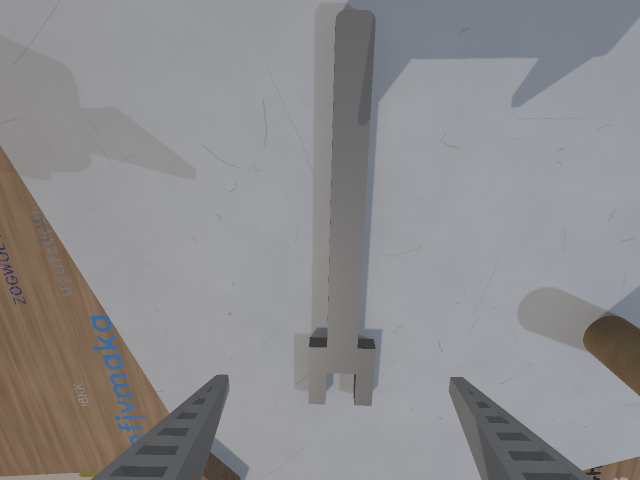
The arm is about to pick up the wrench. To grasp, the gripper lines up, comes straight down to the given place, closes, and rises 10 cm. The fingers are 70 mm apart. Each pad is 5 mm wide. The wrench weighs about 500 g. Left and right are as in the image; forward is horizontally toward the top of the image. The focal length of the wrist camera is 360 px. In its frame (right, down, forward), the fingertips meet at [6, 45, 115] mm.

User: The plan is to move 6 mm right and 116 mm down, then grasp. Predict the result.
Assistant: It's held firmly, and lifts cleanly.

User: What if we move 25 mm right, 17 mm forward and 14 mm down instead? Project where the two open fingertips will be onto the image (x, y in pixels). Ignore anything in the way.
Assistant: [307, 312] and [515, 313]

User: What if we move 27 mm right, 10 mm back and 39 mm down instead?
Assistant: [317, 341] and [482, 342]

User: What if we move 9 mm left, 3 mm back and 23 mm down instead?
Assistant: [222, 347] and [406, 348]
